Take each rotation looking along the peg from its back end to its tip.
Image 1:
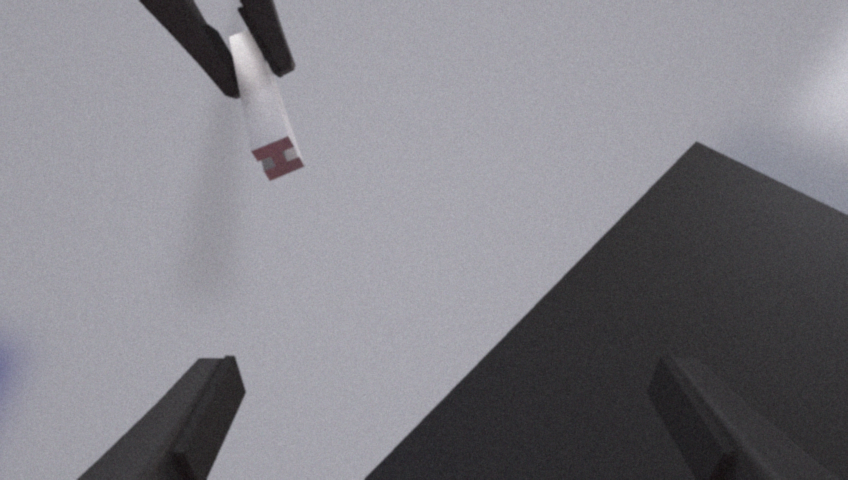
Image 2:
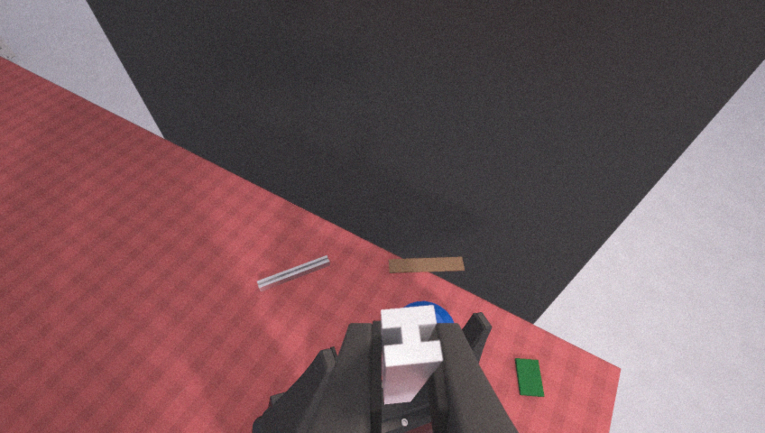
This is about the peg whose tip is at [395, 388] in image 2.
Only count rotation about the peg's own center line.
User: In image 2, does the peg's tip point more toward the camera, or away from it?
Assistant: Away
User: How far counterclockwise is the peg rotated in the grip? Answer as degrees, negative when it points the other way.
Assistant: 5.4
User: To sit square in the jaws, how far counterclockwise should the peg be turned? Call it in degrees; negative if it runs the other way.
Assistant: -5.4
